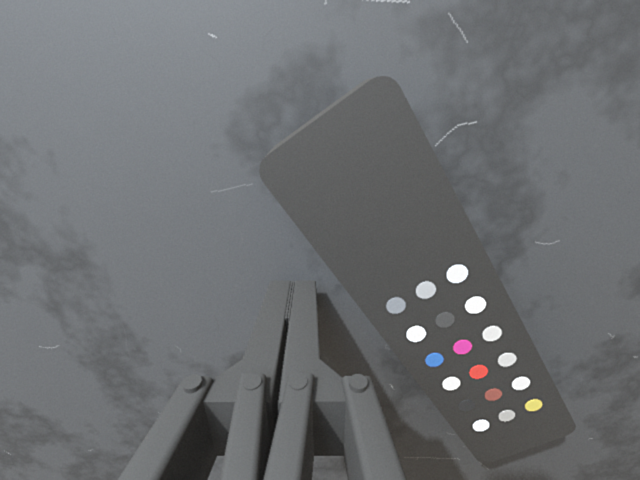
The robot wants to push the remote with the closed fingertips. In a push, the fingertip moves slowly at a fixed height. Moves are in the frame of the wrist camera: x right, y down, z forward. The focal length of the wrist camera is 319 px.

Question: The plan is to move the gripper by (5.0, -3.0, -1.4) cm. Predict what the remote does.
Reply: It slides, and turns clockwise by about 25° (seen from above).
